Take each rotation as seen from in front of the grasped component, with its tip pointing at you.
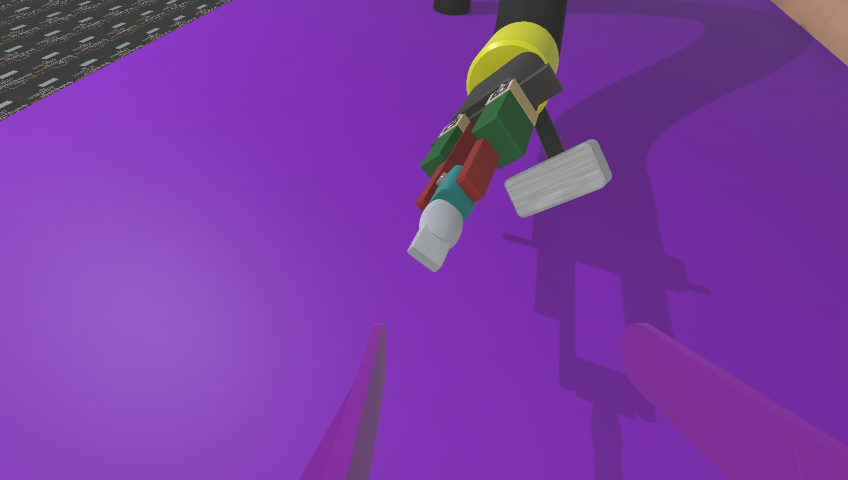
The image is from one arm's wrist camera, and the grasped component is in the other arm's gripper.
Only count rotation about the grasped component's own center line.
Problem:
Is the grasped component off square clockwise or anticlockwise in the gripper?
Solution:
anticlockwise
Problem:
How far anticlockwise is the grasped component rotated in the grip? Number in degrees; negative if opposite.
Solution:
16
